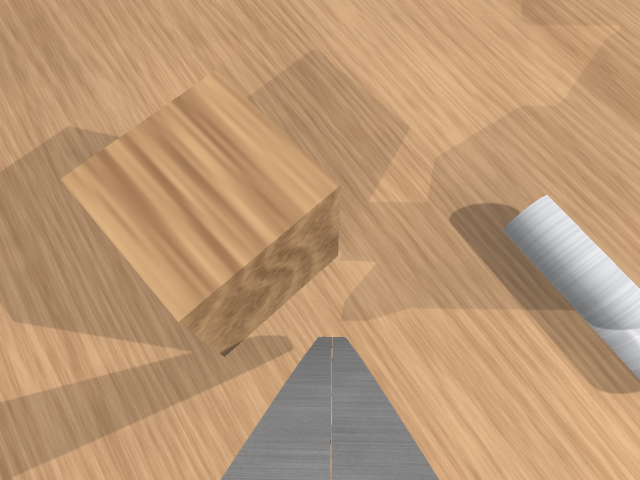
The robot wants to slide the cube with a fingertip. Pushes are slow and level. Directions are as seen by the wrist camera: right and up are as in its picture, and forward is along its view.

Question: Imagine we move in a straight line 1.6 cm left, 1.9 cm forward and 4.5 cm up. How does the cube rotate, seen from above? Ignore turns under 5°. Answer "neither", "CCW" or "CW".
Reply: CCW
